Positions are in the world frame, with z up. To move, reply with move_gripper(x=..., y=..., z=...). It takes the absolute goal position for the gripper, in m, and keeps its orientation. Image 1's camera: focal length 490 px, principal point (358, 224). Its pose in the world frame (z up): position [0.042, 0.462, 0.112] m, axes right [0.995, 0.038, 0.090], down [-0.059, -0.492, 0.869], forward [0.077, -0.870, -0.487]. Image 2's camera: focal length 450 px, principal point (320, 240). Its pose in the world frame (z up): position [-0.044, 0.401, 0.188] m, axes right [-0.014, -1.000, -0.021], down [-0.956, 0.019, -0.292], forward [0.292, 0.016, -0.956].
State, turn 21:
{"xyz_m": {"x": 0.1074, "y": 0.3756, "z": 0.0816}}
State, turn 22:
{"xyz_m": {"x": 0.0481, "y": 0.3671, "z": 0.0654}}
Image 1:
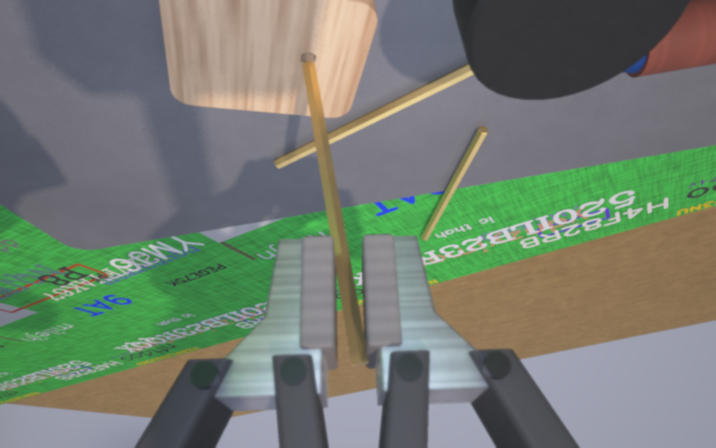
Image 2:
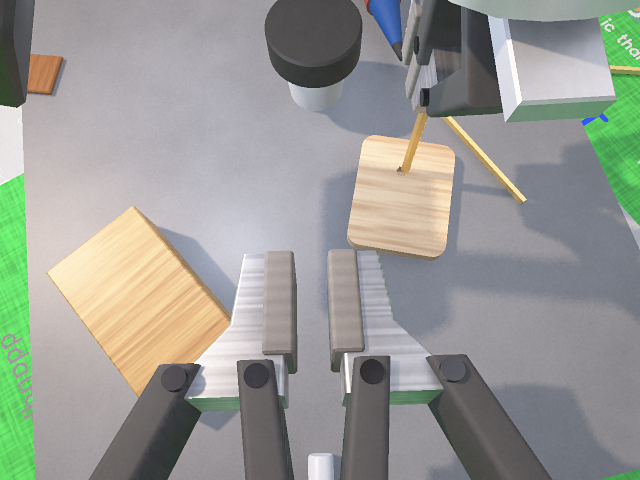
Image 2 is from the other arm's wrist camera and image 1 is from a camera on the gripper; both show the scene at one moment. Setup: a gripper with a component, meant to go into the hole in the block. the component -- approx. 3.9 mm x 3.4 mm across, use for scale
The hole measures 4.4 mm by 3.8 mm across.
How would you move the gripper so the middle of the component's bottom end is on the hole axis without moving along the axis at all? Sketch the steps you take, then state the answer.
Now at {"x": 0.0481, "y": 0.3671, "z": 0.0654}
Move by {"x": 0.0000, "y": 0.0012, "z": 0.0000}
x: 0.0481 + 0.0000 = 0.0481
y: 0.3671 + 0.0012 = 0.3683
z: 0.0654 + 0.0000 = 0.0654
Answer: move_gripper(x=0.0481, y=0.3683, z=0.0654)
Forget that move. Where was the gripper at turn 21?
{"x": 0.1074, "y": 0.3756, "z": 0.0816}
